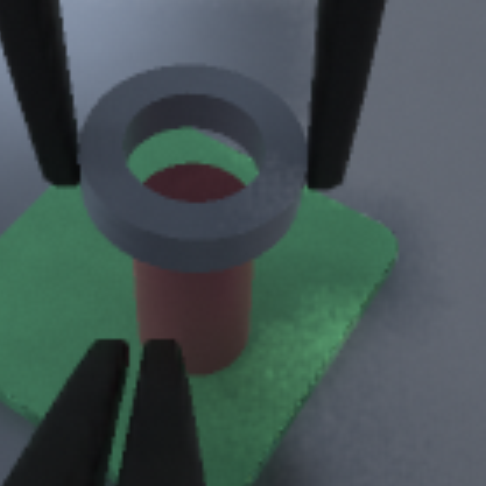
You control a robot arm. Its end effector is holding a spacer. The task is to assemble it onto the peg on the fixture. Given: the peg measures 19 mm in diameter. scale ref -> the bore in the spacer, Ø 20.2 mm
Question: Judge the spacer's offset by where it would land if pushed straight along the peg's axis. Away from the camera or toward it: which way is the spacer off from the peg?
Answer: away
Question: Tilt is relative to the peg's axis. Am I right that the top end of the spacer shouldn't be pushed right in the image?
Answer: Yes
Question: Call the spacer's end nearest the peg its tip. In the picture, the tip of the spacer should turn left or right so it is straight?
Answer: right
